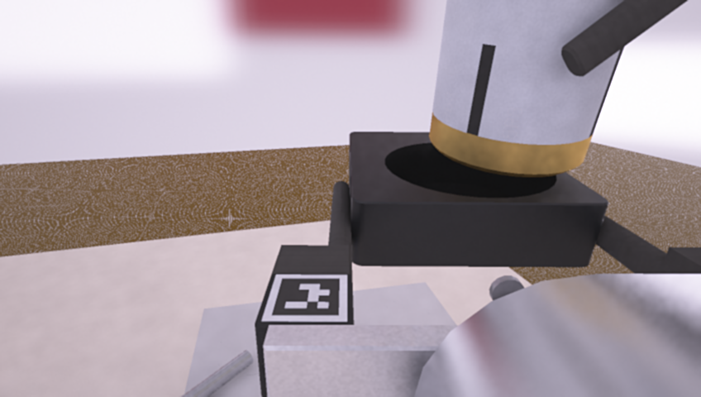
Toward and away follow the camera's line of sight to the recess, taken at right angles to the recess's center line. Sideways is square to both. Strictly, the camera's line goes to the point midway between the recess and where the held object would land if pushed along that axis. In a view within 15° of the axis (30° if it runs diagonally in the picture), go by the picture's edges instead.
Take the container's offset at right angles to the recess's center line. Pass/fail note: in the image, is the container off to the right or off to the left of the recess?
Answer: Off to the right
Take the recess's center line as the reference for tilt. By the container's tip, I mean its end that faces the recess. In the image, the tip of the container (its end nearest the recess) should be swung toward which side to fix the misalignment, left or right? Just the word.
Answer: right
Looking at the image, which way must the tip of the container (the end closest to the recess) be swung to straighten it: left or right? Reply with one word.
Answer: right
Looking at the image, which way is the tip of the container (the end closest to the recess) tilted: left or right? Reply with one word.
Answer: left
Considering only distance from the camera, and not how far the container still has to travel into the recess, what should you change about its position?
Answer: Move it closer to the camera
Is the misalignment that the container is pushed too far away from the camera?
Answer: Yes
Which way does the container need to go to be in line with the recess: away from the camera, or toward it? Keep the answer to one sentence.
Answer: It needs to go toward the camera.
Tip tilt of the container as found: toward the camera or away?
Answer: As found, the tip is tilted 6° away from the camera.
